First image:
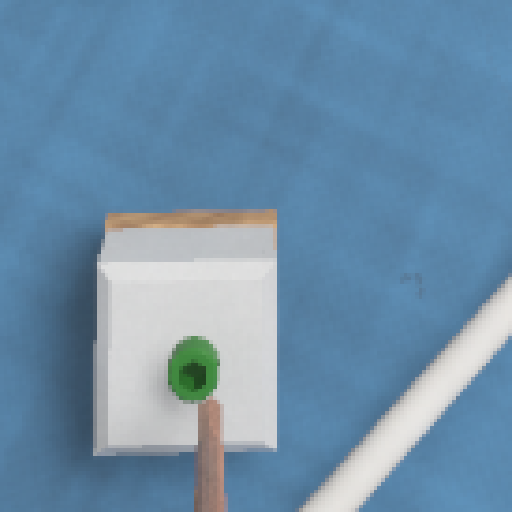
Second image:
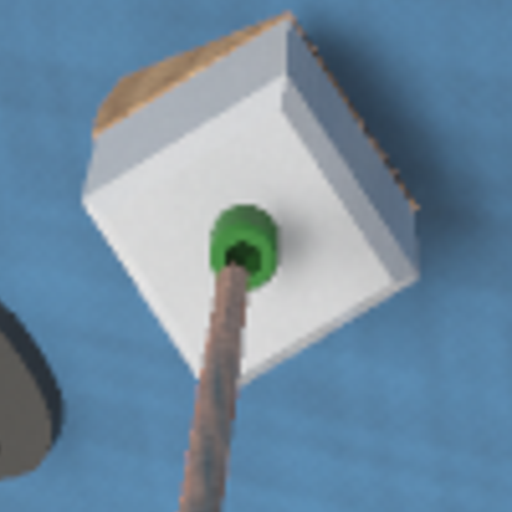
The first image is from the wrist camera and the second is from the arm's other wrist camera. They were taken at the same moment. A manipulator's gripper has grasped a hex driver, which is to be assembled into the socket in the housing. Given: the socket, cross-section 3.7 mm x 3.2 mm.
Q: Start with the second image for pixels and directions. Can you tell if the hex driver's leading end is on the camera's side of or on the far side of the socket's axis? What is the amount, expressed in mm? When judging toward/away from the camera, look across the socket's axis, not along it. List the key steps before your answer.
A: The second image: leading end at [233, 279], socket at [243, 259]
The first image: leading end at [210, 410], socket at [193, 376]
Let g be the gap along the axis, d the offset away from the second image's camera, and s the offset to the right in the second image
s ≈ -0.7 mm
In the second image it looks 1.6 mm out along the axis: 0.48 g + 0.88 d = 1.6
In the first image it looks 3.3 mm out along the axis: 0.37 g - 0.51 d + 0.77 s = 3.3
Solving: g = 7.4 mm, d = -2.2 mm
Final answer: 2.2 mm to the camera's side

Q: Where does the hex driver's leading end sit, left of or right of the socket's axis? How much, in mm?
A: 0.7 mm left

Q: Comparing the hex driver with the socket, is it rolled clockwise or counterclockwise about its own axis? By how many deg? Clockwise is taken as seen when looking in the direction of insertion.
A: Can't tell exactly from this view: probably between 13° clockwise and 21° counterclockwise. A closer look or another angle would help.
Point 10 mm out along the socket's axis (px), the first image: [190, 414]
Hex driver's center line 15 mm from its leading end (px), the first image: [210, 471]
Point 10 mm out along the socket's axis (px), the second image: [239, 323]
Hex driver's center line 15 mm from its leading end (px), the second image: [218, 384]
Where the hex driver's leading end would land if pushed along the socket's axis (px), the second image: [237, 235]
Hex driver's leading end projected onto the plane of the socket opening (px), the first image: [211, 382]
